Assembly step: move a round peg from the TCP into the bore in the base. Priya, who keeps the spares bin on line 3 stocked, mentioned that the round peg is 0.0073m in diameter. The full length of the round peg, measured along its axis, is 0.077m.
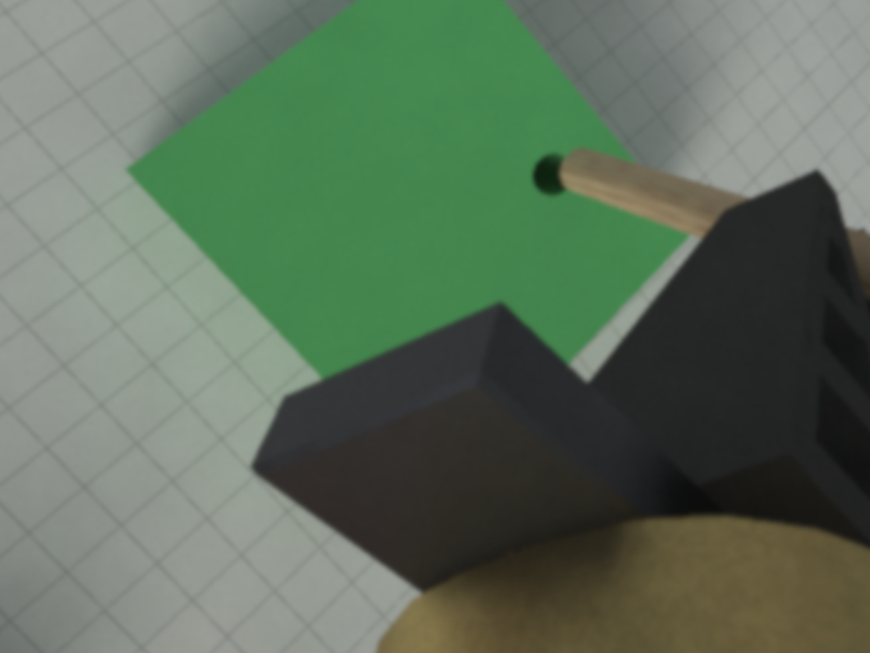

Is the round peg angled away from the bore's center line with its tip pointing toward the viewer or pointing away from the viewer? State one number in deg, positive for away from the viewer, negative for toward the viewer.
-11.6

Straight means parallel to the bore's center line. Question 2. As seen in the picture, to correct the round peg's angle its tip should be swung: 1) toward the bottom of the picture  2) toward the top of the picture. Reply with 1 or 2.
1

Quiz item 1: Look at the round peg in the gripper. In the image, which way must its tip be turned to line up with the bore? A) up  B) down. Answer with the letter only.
B

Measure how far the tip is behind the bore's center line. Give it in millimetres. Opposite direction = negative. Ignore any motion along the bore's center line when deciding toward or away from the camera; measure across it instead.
0.5

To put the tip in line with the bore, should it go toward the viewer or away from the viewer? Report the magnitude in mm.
toward, 0.5 mm

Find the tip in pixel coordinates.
(579, 169)

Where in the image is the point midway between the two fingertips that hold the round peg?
(803, 229)

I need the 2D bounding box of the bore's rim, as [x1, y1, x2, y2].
[532, 153, 573, 195]

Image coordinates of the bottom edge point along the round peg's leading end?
(576, 191)

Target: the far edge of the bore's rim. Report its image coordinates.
(573, 175)

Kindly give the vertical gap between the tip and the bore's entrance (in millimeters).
13.0 mm

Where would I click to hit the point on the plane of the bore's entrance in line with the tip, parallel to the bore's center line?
(556, 168)
